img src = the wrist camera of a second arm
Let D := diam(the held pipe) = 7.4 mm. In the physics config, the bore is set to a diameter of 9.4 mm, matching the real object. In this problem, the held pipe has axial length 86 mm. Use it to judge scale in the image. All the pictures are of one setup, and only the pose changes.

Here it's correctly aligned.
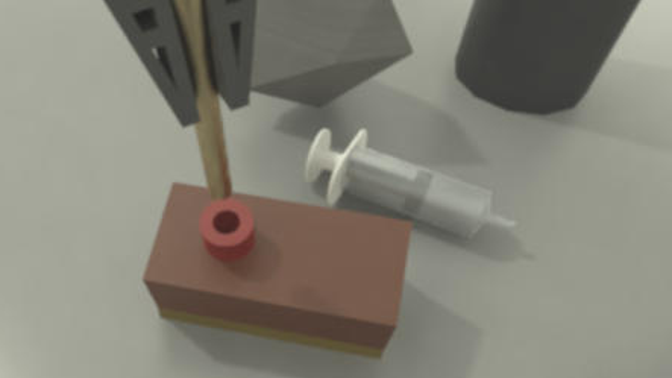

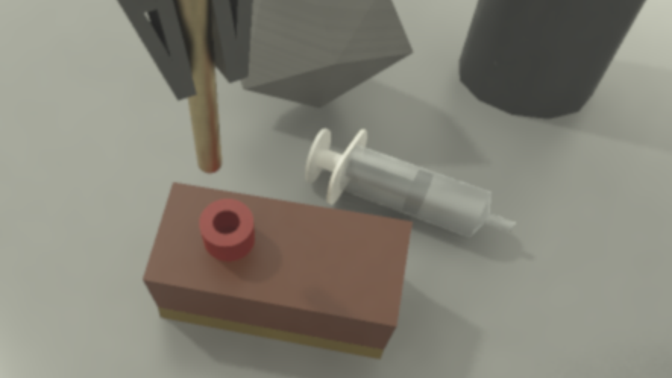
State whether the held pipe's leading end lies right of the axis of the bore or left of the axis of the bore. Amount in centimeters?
Left, 0.16 cm
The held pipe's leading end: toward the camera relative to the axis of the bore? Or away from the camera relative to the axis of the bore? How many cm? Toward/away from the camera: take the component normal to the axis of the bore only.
Away, 0.54 cm
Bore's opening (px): (226, 222)
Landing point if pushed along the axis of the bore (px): (219, 209)
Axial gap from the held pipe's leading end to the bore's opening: 2.40 cm
